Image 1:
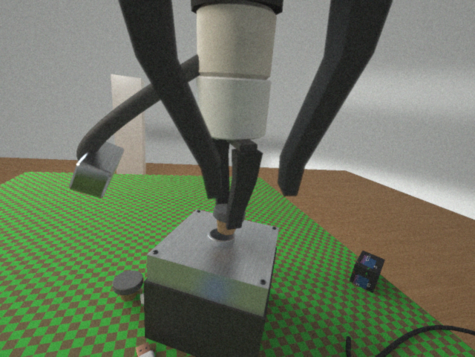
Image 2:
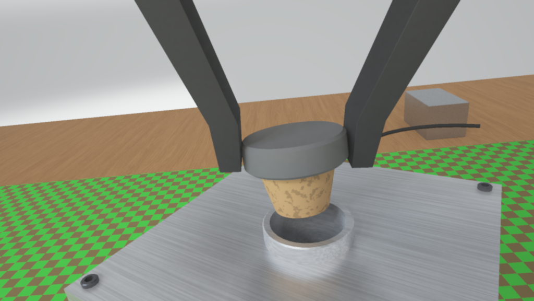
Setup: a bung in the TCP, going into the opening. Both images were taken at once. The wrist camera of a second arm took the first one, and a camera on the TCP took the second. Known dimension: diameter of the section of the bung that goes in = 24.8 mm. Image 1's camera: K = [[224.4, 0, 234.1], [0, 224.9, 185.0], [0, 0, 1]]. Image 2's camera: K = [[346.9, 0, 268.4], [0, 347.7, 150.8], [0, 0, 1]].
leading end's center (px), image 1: (225, 230)
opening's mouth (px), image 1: (221, 234)
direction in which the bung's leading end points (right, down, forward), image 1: [-0.19, 0.95, 0.24]
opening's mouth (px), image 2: (307, 219)
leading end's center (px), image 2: (302, 205)
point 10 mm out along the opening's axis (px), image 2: (305, 193)
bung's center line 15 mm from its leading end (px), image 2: (296, 164)
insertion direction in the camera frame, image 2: [0.10, 0.92, 0.38]
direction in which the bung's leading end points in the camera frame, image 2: [0.15, 0.95, 0.28]
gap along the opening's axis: 0.0029 m
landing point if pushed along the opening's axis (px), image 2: (302, 212)
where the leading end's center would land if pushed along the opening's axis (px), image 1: (225, 233)
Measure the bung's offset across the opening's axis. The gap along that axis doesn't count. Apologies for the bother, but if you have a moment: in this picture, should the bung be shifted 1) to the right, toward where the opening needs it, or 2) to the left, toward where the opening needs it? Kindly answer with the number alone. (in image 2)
1
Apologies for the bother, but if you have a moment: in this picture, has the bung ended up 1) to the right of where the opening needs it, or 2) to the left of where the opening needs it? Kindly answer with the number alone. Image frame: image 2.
2
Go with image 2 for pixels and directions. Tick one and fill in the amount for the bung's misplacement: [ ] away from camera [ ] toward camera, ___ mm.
Away from camera, 4.6 mm
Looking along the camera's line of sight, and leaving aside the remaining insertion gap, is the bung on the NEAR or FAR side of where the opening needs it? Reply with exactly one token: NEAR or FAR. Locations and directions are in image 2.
FAR
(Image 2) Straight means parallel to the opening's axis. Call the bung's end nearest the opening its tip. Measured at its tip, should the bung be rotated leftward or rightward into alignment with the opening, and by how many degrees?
Leftward, 3.3°
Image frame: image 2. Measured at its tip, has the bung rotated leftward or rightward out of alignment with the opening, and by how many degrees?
Rightward, 3.3°
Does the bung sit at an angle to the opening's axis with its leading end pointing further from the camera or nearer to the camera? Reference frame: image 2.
nearer
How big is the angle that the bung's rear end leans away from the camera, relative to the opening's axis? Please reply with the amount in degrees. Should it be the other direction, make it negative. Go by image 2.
5.7
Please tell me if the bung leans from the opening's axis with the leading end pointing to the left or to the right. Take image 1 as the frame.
left
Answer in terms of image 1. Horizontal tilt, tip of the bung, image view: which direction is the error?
Left
